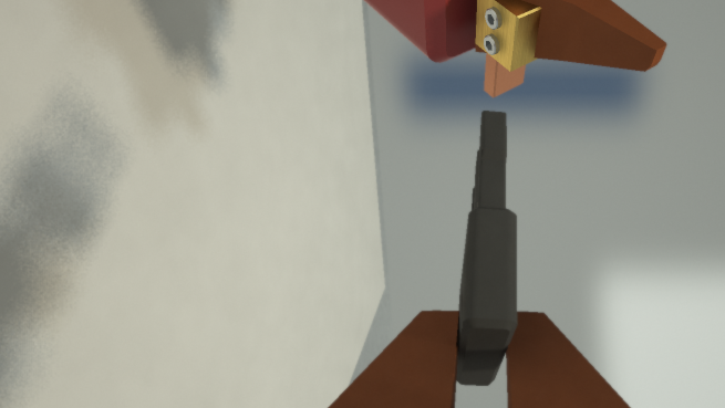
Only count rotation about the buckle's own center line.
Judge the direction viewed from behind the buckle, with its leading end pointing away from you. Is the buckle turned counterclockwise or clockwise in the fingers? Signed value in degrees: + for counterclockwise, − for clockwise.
-5
